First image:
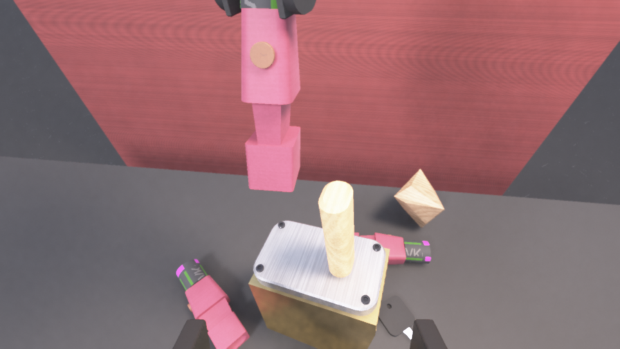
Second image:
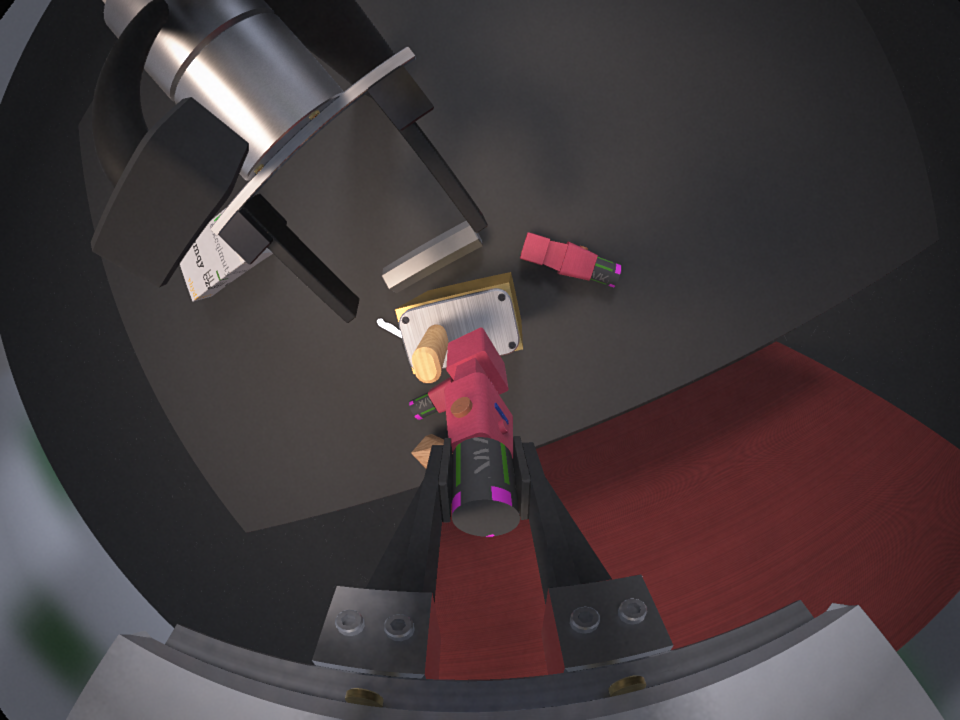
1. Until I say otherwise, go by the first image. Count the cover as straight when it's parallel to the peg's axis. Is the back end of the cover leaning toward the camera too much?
No
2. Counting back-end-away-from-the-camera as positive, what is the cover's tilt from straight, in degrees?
14 degrees
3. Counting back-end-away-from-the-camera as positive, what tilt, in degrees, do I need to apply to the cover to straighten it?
-14 degrees
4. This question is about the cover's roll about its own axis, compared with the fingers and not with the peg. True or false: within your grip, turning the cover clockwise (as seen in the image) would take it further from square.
False
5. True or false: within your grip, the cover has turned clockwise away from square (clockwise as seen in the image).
False
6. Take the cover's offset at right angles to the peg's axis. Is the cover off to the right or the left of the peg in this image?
The left
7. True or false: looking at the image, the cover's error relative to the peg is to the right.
False
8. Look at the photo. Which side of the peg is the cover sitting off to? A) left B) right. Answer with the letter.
A
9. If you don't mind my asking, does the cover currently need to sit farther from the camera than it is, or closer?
closer
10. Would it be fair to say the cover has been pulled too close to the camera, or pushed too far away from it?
pushed
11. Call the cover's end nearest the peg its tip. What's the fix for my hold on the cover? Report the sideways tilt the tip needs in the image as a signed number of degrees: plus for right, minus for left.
11°
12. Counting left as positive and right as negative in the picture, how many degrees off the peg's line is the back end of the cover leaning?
-11°
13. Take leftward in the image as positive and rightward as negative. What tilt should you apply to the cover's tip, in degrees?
-11°
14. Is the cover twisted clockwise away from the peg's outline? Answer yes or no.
No
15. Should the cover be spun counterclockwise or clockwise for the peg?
Clockwise
